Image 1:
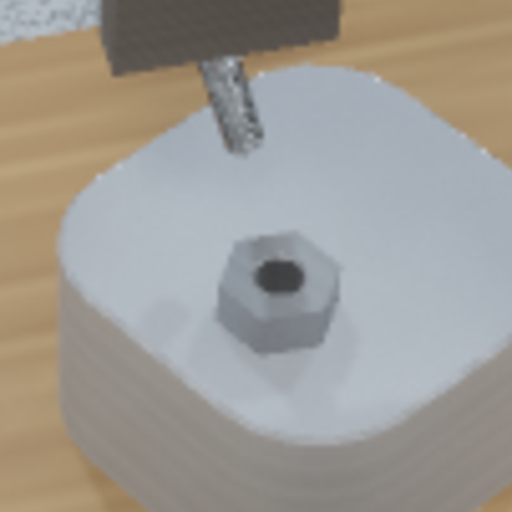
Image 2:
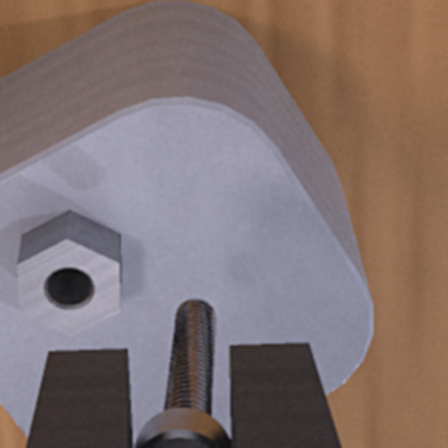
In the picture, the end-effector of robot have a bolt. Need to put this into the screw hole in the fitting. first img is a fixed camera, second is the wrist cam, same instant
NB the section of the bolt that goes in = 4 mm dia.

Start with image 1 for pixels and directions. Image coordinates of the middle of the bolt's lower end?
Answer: (243, 140)
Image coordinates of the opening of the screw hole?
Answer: (279, 274)
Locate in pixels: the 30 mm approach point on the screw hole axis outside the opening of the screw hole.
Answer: (295, 34)
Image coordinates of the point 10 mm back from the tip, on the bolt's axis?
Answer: (222, 74)
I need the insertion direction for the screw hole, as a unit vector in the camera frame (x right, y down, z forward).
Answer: [0.05, 0.65, 0.76]
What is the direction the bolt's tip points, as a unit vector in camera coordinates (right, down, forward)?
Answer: [0.28, 0.53, 0.80]
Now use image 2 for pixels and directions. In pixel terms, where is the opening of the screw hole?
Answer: (69, 288)
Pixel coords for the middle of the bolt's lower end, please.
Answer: (196, 317)
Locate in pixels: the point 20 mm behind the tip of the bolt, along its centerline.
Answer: (186, 427)
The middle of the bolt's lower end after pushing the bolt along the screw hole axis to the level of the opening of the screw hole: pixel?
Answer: (194, 281)
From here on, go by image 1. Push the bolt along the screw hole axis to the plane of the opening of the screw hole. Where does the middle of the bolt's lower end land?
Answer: (241, 180)
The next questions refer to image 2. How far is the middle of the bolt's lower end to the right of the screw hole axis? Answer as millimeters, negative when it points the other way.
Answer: +12
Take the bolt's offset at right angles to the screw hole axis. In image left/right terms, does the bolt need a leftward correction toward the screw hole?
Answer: Yes
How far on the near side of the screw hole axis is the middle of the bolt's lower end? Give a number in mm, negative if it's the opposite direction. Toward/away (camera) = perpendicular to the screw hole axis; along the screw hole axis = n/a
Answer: +1
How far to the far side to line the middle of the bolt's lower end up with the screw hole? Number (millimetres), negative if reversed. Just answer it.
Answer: +1
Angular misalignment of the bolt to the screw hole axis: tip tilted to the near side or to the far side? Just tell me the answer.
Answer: Far side
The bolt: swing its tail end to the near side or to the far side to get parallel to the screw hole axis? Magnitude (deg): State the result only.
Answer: Far side, 14.4°
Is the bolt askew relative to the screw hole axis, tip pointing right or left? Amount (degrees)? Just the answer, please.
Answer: Right, 4.8°
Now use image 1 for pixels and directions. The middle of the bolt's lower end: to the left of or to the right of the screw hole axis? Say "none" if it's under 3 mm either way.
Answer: Left
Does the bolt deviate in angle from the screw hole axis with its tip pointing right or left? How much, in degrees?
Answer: Right, 12.7°
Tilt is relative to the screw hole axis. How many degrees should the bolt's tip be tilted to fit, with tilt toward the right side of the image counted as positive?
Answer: -12.7°
